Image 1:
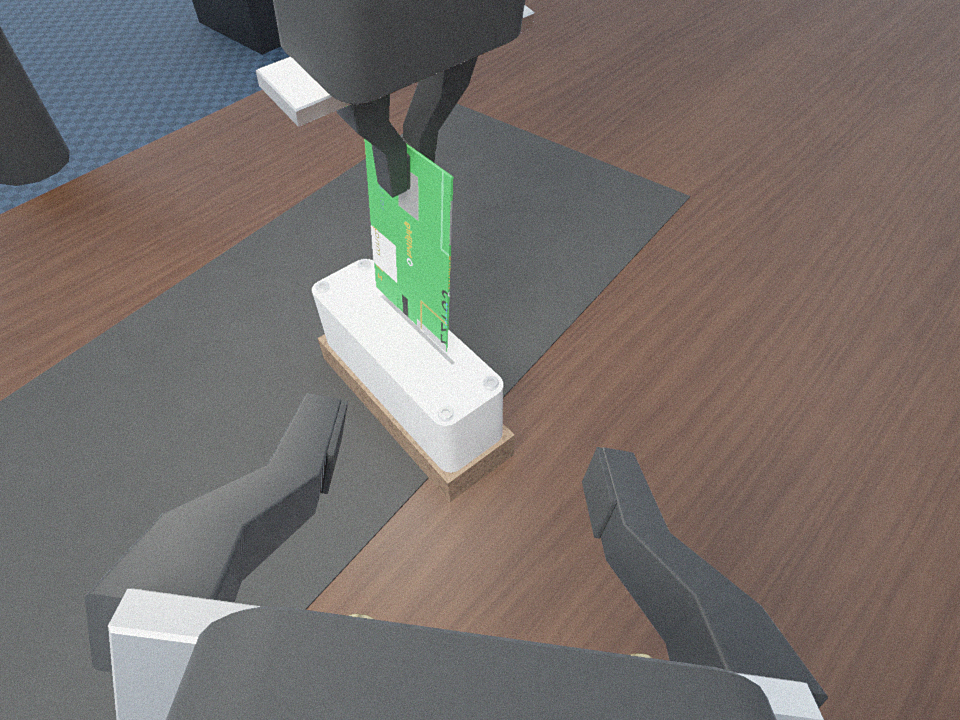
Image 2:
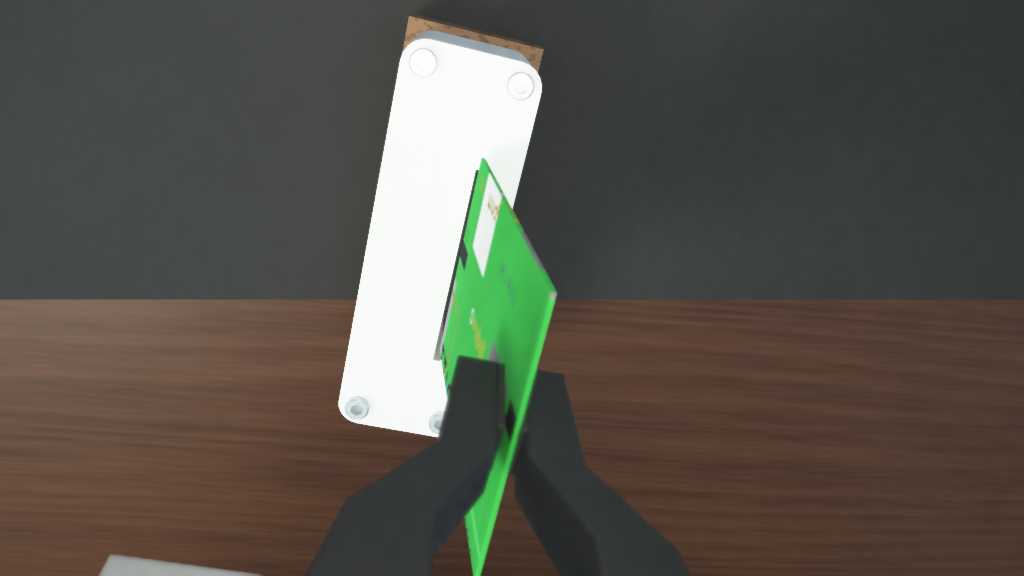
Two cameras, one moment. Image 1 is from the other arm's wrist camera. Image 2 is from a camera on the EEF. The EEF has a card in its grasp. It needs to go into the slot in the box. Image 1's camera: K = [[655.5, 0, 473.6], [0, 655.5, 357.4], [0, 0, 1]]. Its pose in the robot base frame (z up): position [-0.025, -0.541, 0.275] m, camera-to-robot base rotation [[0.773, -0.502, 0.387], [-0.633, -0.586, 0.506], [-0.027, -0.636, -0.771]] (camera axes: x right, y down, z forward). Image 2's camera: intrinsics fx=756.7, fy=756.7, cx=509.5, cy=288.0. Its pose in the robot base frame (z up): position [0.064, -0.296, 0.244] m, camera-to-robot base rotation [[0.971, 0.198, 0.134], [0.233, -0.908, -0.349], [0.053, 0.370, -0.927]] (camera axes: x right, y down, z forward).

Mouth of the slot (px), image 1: (416, 328)
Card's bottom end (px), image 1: (410, 318)
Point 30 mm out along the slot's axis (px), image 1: (409, 279)
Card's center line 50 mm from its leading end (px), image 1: (407, 226)
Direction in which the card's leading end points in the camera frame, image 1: [-0.05, 0.69, 0.73]
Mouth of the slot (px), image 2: (457, 270)
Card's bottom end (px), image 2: (461, 257)
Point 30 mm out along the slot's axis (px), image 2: (455, 315)
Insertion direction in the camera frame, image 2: [-0.05, -0.37, 0.93]
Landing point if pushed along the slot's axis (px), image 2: (461, 254)
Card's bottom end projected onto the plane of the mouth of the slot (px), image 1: (410, 322)
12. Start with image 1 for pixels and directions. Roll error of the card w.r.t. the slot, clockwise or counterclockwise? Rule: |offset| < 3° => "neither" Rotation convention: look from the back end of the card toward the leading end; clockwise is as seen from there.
neither
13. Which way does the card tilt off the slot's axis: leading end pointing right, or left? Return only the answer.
Left
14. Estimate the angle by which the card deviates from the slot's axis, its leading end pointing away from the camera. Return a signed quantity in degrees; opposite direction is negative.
-3
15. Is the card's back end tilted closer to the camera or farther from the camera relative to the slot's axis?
Farther
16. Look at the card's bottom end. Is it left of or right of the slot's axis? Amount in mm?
Left, 2.1 mm
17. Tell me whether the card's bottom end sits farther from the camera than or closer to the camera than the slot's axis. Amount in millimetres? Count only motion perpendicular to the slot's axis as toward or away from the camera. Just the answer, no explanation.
Farther, 4.0 mm
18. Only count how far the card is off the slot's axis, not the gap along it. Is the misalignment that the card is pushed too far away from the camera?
Yes
